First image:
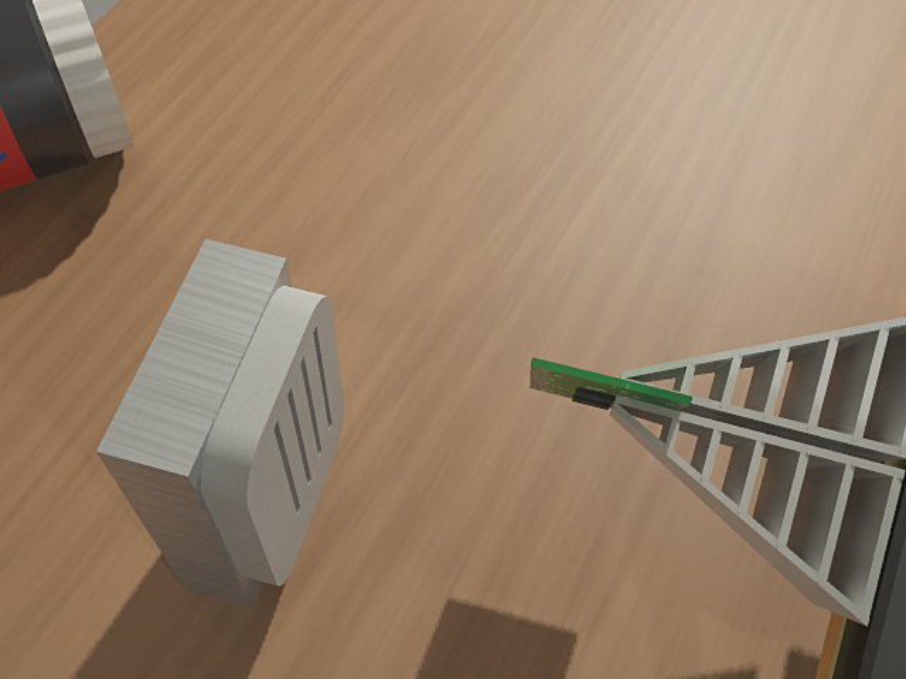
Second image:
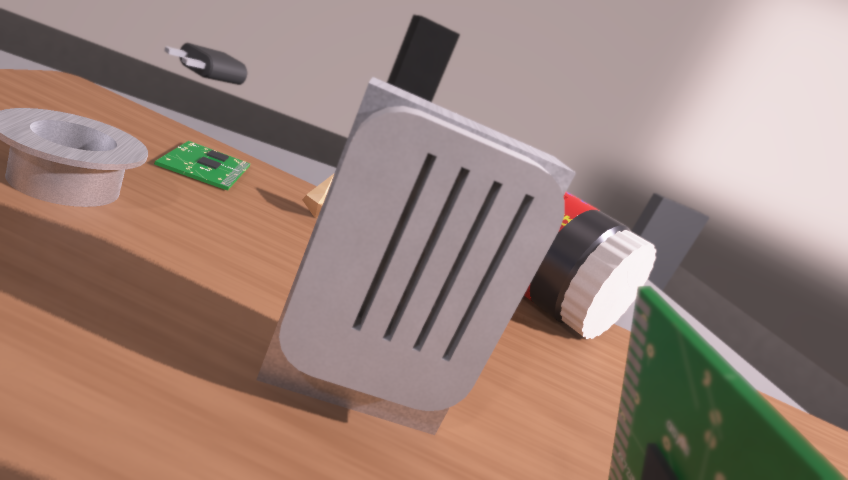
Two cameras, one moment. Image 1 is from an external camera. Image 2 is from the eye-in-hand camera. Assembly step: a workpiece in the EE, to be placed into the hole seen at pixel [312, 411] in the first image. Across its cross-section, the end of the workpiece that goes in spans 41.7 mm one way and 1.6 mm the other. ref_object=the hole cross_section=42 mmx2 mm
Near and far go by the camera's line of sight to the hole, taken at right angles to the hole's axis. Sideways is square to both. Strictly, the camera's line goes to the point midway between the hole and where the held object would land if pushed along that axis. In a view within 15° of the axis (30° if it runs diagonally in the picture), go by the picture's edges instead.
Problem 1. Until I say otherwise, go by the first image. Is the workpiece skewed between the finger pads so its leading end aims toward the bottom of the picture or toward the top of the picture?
down
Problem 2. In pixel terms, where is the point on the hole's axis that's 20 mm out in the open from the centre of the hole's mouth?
(404, 434)
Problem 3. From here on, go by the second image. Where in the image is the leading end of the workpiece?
(622, 420)
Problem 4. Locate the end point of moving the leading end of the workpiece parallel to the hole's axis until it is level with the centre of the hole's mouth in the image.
(542, 284)
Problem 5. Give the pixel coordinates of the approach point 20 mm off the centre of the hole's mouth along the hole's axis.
(466, 319)
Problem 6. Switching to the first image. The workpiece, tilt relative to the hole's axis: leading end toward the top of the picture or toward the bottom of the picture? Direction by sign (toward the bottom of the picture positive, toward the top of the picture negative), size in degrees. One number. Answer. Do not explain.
0.0
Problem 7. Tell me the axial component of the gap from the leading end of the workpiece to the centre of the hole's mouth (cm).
4.23 cm
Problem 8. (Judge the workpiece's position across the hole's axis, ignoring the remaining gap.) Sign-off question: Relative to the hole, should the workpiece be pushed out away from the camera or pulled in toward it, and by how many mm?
In toward the camera, 5.2 mm
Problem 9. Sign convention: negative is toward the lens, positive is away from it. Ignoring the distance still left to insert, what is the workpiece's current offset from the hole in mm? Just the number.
5.2
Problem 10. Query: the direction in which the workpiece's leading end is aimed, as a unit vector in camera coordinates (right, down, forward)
[-0.97, -0.24, 0.11]
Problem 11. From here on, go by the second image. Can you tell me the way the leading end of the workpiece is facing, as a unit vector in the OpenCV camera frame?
[-0.05, -0.36, 0.93]
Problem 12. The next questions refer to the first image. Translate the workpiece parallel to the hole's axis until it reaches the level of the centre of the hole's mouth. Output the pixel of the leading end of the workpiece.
(339, 326)
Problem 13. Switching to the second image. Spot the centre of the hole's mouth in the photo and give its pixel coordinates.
(454, 271)
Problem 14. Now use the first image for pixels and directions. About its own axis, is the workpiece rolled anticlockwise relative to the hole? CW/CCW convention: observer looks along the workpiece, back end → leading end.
yes
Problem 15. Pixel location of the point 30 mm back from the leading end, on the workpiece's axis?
(671, 408)
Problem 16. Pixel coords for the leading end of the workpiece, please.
(530, 374)
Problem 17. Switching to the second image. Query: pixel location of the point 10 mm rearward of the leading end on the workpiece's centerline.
(655, 477)
